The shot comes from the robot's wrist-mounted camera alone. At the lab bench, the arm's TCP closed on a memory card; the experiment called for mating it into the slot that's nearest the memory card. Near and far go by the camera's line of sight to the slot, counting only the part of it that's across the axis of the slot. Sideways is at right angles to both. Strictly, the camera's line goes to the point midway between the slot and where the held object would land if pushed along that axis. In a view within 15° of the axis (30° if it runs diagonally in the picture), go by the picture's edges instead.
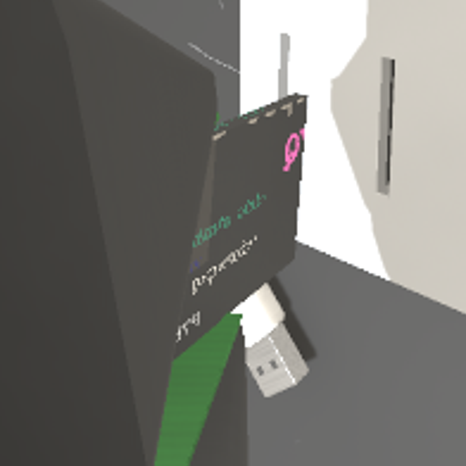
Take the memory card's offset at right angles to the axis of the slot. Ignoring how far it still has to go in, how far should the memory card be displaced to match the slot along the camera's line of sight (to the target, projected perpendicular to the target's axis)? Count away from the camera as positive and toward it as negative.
-1 mm

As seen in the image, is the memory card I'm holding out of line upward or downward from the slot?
upward

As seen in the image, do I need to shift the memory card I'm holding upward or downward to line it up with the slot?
downward

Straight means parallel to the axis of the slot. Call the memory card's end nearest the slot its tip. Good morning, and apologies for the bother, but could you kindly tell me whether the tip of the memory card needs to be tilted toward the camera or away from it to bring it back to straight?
Toward
